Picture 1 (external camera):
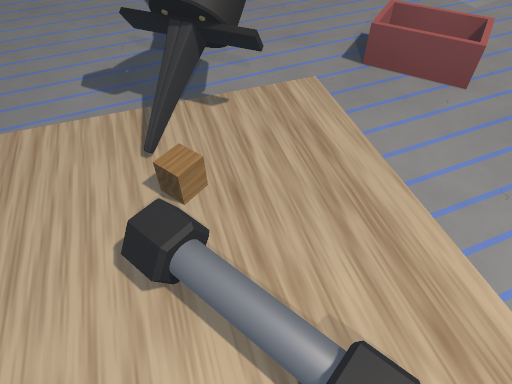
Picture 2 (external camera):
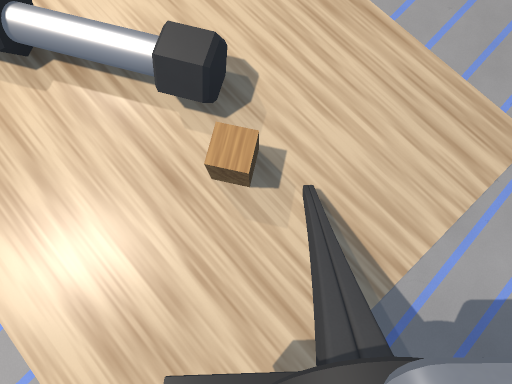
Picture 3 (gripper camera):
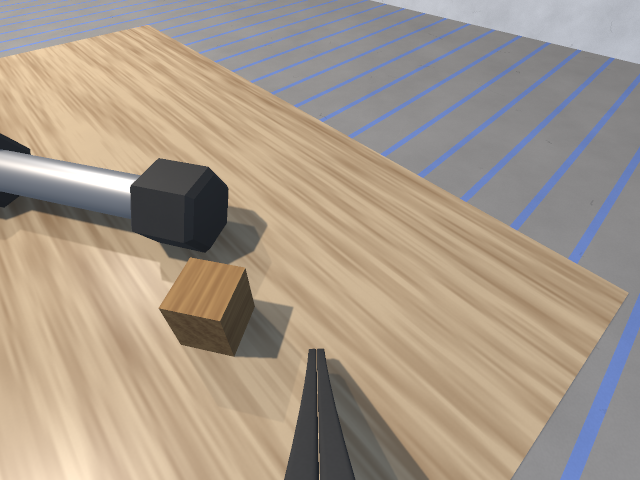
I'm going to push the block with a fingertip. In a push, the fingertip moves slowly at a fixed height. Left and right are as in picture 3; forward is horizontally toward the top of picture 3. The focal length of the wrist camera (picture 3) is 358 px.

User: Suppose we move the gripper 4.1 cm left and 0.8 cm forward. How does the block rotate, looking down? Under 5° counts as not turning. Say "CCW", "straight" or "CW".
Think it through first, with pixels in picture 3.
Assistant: The push goes from [316, 354] to [219, 336].
In picture 3, it goes mostly left.
The center of mass is at [212, 307]. Projected to the push's height, it's at [216, 317].
The push's line passes below the center of mass.
Pushing left, below the center of mass, turns it clockwise.
Answer: CW

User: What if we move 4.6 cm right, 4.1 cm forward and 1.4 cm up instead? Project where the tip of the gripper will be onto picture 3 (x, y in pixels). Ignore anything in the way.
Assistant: [417, 255]

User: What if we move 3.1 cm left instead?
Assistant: [239, 354]

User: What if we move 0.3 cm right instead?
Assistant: [324, 354]
